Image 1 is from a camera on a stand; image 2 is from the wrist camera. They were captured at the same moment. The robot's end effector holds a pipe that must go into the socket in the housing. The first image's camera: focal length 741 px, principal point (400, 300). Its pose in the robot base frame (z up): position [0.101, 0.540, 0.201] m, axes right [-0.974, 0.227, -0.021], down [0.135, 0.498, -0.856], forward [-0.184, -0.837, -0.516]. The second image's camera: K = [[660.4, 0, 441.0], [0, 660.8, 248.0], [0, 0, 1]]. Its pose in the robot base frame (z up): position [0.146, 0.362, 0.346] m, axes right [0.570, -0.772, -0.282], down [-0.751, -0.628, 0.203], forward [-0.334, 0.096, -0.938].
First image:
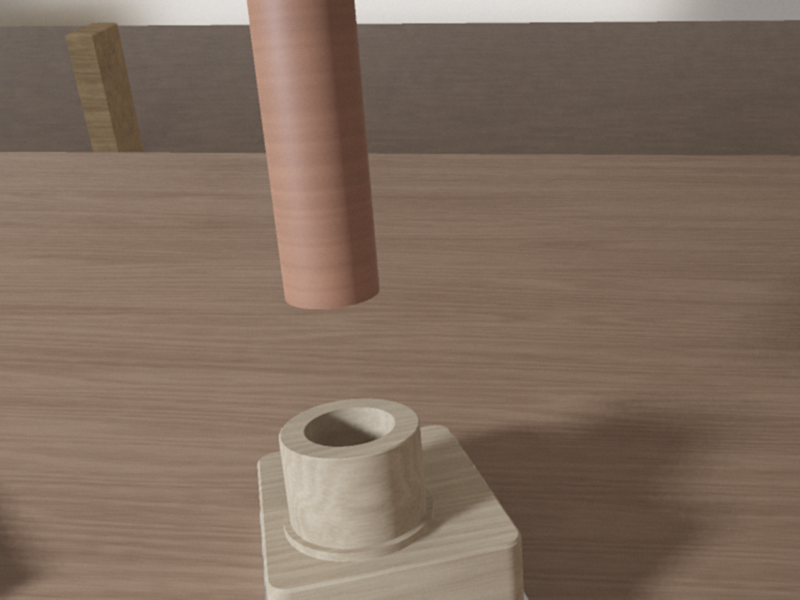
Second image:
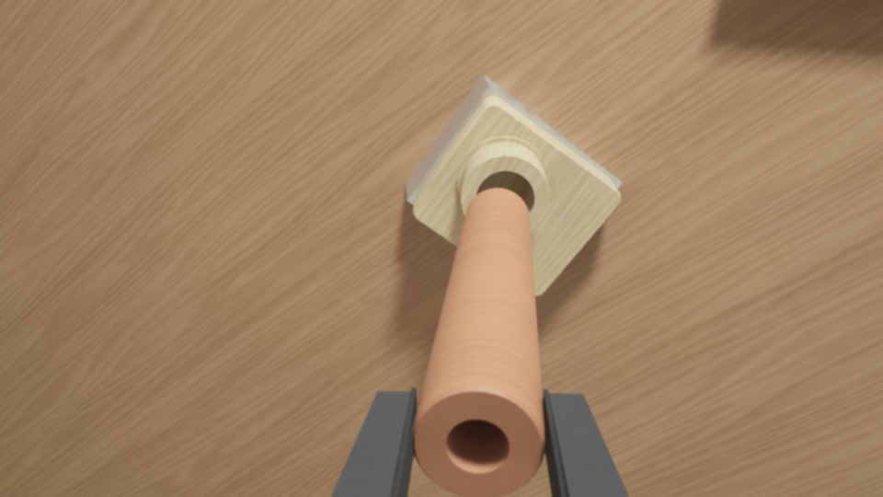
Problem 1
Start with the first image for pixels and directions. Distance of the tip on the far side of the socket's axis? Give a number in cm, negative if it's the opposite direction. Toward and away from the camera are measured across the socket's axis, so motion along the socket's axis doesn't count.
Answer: -0.7

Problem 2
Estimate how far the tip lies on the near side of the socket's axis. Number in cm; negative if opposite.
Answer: 0.7

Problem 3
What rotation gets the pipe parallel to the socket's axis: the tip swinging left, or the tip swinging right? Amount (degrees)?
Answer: 0°

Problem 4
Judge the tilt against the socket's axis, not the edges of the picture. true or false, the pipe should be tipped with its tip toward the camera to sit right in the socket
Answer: true

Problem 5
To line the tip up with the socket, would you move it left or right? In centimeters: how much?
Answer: right, 0.1 cm
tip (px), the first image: (332, 293)
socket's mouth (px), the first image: (349, 425)
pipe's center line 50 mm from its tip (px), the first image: (310, 90)
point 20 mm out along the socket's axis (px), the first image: (342, 358)
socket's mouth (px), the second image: (505, 199)
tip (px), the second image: (497, 219)
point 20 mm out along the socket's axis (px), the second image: (507, 214)
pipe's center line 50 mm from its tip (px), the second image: (492, 267)
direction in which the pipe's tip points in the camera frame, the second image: [0.10, -0.33, 0.94]
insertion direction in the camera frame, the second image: [0.05, -0.37, 0.93]
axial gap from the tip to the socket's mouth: 4.0 cm
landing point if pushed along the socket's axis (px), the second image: (494, 188)
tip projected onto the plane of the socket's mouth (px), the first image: (348, 436)

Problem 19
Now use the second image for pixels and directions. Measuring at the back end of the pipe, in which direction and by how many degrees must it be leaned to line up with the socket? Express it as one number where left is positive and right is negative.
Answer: -3°

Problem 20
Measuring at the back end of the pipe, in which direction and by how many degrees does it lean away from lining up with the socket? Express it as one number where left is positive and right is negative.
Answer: +3°
